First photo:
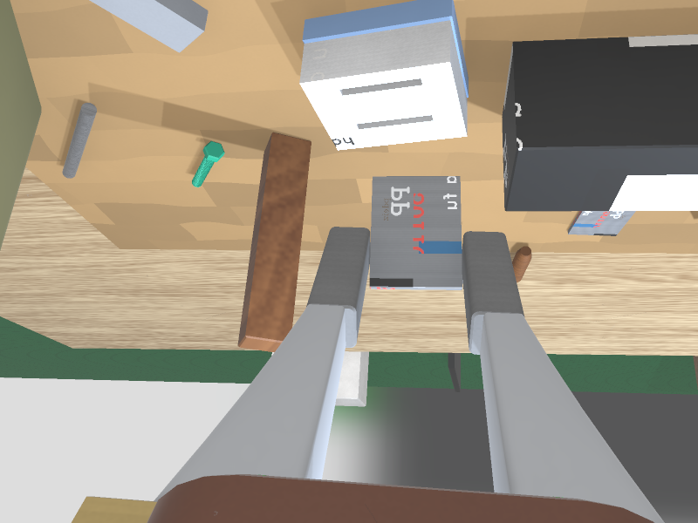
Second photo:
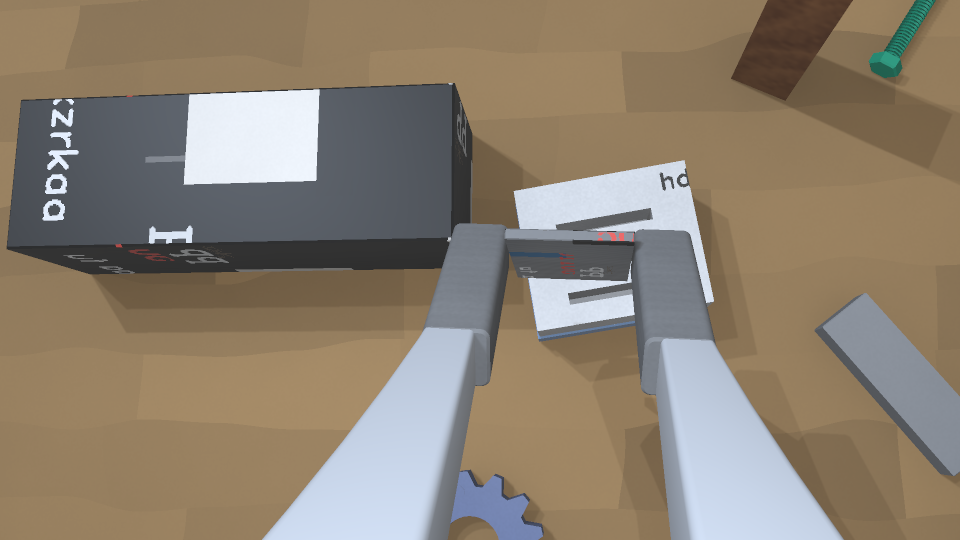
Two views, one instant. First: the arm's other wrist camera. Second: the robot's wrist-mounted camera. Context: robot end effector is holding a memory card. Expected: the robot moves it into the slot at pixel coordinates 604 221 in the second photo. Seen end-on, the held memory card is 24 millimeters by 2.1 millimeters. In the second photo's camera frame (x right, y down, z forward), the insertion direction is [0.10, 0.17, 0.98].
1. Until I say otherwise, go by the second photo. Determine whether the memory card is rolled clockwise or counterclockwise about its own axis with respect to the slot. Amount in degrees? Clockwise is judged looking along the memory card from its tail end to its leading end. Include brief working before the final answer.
Across its leading end, its midline runs from [518, 273] to [627, 276]
Matched to the slot, that would run from [518, 284] to [626, 265]
So it's rolled about 12° clockwise
=> Clockwise, 12 deg
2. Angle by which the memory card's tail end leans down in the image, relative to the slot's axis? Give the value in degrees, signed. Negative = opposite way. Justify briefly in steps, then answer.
Leading end at [572, 275]
30 mm back along its center line: [569, 238]
If it were straight, that would be at [572, 248]
The difference has a component of 10.7 px up in the image
At about 5.24 px/mm, that's 10.7 / 5.24 = 2.0 mm
Its tail end leans asin(2.0 / 30) = 4° that way, so its leading end points down in the image
=> -4
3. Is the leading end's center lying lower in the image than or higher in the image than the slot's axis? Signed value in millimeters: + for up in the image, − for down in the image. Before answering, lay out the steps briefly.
Leading end at [572, 275], slot at [604, 221]
Gap along the axis ≈ 31.6 mm
Pushed straight in, it lands at [572, 295]
Its miss has a component of 72.7 px down in the image
Scale that way ≈ 3.8 px/mm
Offset = 72.7 / 3.8 = 19.1 mm
=> -19.1
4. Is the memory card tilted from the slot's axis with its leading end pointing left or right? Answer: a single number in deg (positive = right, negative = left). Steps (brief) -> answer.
Leading end at [572, 275]
30 mm back along its center line: [569, 238]
If it were straight, that would be at [572, 248]
The difference has a component of 3.2 px left
At about 5.38 px/mm, that's 3.2 / 5.38 = 0.6 mm
Its tail end leans asin(0.6 / 30) = 1° that way, so its leading end points right
=> 1
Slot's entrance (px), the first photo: [394, 122]
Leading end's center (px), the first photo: [416, 177]
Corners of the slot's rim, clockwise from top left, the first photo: [356, 124], [431, 115], [433, 120], [358, 129]
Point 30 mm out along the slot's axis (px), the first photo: [390, 204]
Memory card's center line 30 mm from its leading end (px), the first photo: [415, 281]
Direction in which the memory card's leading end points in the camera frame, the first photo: [0.04, -0.95, 0.32]
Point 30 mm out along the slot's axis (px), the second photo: [609, 192]
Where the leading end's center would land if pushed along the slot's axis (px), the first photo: [418, 83]
